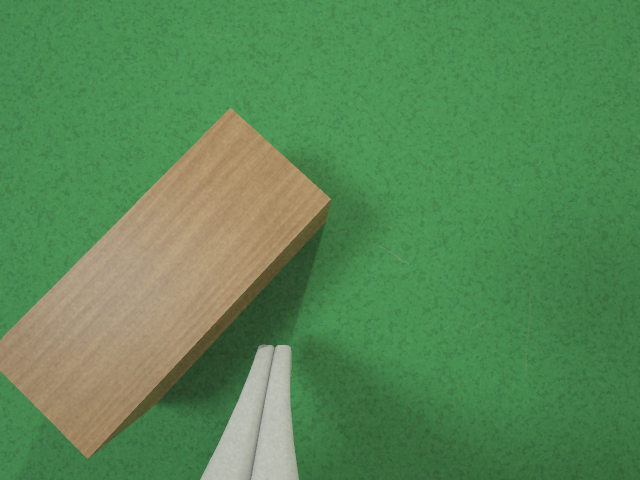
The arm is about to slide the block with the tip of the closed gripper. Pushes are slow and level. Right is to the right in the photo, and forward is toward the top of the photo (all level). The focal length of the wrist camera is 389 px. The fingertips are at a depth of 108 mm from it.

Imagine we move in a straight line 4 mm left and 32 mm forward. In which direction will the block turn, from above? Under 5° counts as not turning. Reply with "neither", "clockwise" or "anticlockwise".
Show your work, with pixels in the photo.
The push goes from [275, 356] to [263, 241].
In the photo, it goes mostly up.
The center of mass is at [187, 275].
The push's line passes right of the center of mass.
Pushing up, right of the center of mass, turns it counterclockwise.
Answer: anticlockwise

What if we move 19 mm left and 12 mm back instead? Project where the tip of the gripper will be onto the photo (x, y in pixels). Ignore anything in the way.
[204, 402]

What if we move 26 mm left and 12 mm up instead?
[162, 366]

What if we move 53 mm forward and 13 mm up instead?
[272, 155]

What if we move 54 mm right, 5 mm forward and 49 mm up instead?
[590, 385]
